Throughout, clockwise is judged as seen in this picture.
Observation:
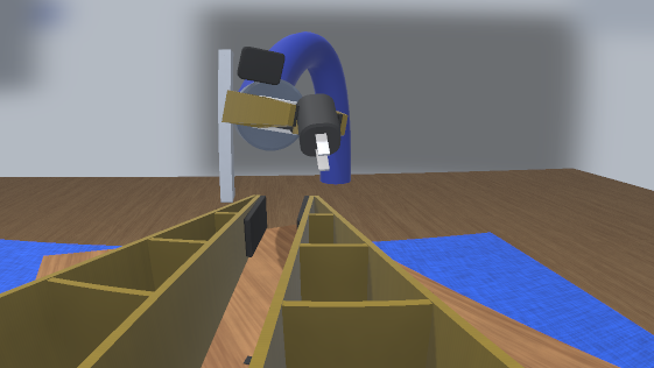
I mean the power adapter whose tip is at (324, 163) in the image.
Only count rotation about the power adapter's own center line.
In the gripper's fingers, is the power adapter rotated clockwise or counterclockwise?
Counterclockwise
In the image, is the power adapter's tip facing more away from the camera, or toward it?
Toward
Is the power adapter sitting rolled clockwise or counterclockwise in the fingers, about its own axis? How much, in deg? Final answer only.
Counterclockwise, 19°
